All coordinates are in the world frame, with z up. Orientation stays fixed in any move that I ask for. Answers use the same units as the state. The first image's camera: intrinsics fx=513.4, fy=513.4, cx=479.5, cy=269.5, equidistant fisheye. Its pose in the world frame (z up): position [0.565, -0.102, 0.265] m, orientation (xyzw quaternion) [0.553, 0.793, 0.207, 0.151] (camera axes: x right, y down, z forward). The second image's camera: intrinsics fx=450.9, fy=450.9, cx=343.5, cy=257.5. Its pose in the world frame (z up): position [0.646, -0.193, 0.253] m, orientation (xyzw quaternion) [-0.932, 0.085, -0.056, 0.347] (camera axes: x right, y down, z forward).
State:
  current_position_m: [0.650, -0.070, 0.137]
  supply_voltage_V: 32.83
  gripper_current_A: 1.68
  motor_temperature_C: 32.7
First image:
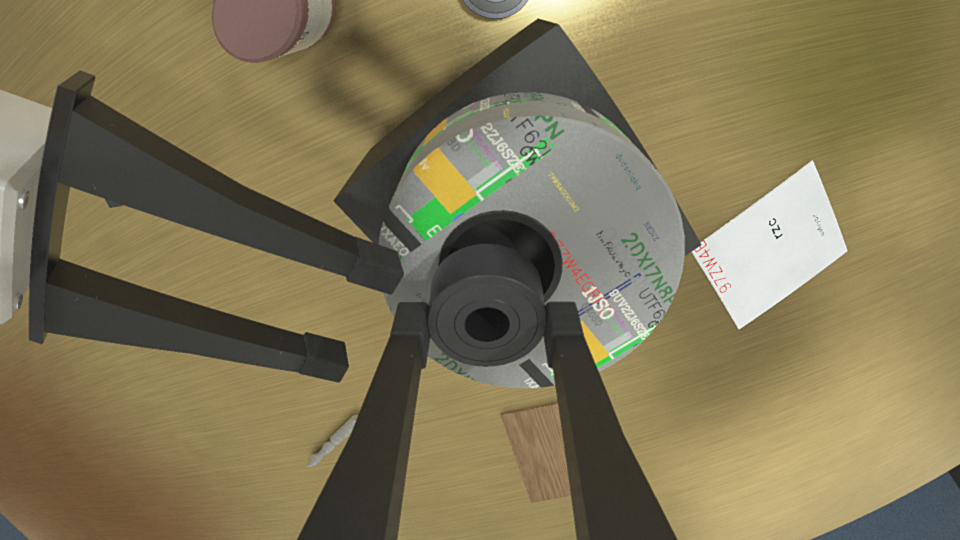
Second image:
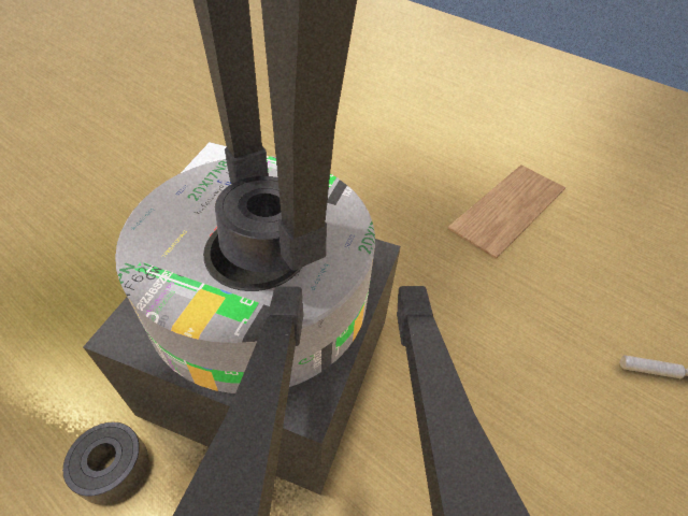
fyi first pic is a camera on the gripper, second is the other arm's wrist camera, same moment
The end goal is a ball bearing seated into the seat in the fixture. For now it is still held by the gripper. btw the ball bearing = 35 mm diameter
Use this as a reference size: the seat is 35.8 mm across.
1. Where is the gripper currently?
[0.650, -0.070, 0.137]
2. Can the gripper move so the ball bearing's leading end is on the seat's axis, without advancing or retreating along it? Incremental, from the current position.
[-0.004, 0.003, 0.000]
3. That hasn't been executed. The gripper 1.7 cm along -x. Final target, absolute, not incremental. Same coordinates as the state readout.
[0.633, -0.070, 0.137]
